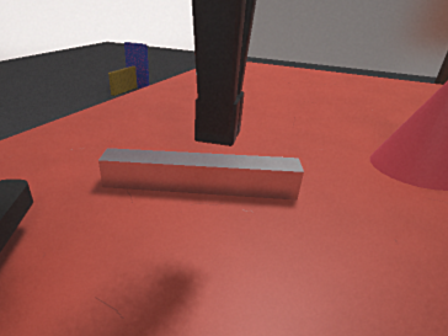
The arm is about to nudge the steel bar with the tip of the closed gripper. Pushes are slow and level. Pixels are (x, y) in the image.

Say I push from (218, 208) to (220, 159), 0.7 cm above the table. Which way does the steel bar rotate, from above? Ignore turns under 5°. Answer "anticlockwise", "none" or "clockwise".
anticlockwise
